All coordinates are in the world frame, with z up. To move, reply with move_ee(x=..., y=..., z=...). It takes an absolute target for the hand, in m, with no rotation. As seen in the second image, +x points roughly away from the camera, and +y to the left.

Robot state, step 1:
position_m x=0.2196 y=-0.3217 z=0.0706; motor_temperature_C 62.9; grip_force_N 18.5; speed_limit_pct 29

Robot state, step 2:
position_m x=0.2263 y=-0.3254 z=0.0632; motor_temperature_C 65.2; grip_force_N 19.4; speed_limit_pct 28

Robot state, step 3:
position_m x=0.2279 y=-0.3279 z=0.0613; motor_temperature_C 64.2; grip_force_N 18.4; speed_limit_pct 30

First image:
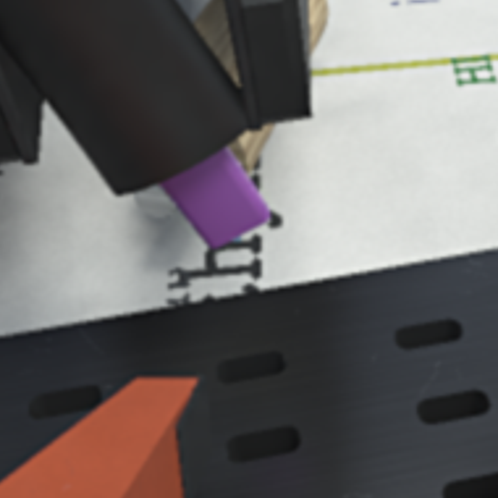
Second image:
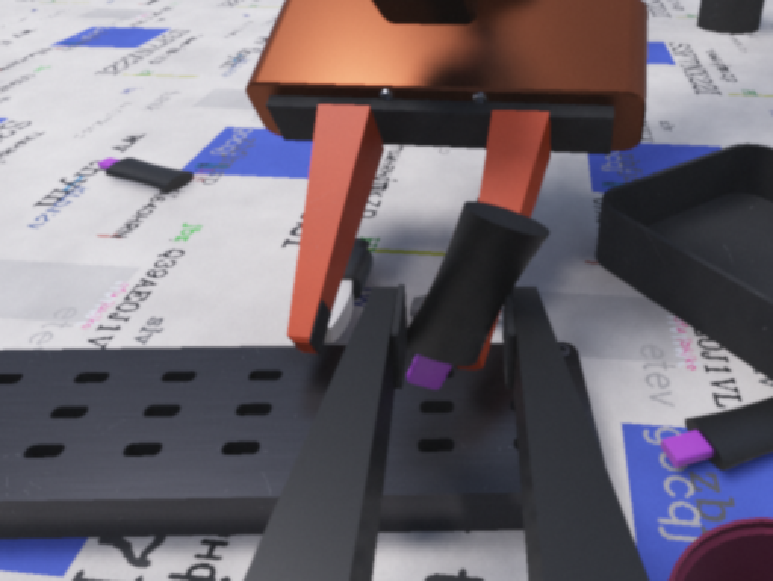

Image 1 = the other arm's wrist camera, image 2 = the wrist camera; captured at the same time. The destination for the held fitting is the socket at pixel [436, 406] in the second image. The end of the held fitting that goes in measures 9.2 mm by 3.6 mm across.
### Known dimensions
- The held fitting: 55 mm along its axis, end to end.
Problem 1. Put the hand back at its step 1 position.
move_ee(x=0.2196, y=-0.3217, z=0.0706)

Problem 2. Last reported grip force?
18.4 N

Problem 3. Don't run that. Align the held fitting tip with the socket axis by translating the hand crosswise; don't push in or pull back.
move_ee(x=0.2435, y=-0.3296, z=0.0613)
